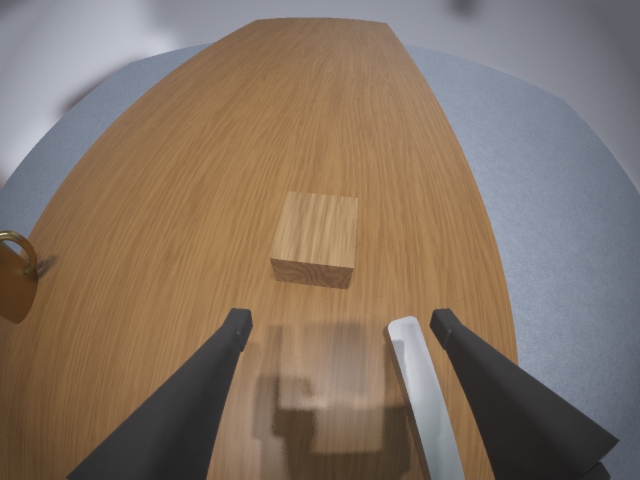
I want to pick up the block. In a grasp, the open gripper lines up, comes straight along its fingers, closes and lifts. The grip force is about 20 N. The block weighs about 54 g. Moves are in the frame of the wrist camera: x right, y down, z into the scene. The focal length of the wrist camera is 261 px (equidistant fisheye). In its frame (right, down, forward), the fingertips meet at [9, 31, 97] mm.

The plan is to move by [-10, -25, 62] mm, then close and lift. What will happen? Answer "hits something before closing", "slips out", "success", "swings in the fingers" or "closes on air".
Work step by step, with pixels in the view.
Open fingertips: [261, 249] and [377, 250]
Their height above the table: 30 mm
Way in: clear.
The fingers overlap it by 7 mm from their tips.
Width at the pads: 50 mm
Once gripped, the pads press on it about 5° from head-on.
Weight: about 54 g
Center of mass: [317, 239]
The pads can hold that.
Answer: success

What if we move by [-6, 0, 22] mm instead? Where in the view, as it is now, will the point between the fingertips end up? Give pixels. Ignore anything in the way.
[327, 307]

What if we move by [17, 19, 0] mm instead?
[384, 361]

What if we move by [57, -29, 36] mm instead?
[441, 244]

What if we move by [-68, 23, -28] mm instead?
[156, 391]

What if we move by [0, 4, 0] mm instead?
[344, 330]

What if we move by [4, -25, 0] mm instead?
[356, 257]
